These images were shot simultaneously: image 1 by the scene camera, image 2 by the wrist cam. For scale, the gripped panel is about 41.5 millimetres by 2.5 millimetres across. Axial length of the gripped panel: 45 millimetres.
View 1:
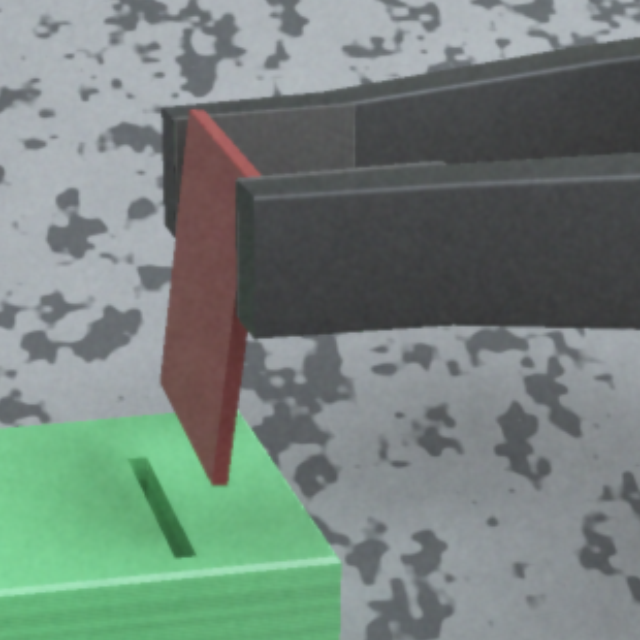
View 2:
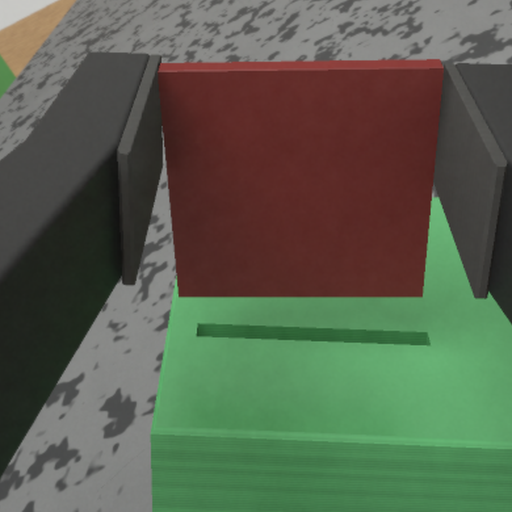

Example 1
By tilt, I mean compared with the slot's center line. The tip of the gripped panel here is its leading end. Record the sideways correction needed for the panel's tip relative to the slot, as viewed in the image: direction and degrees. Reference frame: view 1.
Right, 7°

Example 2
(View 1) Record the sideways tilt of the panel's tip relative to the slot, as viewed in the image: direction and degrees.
Left, 7°

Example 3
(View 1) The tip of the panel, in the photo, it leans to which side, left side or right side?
left

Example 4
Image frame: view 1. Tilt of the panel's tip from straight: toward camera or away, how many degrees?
Away, 2°

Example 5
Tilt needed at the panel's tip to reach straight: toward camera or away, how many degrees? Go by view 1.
Toward, 2°

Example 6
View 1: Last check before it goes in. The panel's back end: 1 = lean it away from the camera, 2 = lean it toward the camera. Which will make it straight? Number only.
1

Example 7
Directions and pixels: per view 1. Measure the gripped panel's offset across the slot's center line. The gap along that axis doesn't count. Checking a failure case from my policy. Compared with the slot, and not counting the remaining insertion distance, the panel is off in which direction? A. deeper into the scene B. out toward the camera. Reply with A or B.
B

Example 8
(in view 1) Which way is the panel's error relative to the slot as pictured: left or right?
Right

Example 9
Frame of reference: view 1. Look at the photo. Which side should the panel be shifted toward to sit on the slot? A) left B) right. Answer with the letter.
A

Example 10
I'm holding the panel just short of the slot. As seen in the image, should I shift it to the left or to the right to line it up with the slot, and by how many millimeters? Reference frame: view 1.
To the left, 5.2 mm
